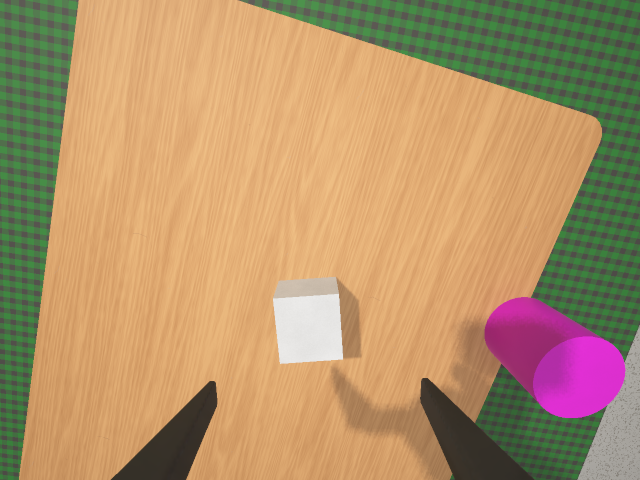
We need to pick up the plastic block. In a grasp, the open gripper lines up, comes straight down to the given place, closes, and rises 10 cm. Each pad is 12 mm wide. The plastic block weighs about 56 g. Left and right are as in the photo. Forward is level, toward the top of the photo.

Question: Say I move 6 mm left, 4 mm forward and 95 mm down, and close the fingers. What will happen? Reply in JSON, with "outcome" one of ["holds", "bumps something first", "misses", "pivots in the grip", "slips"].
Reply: {"outcome": "holds"}
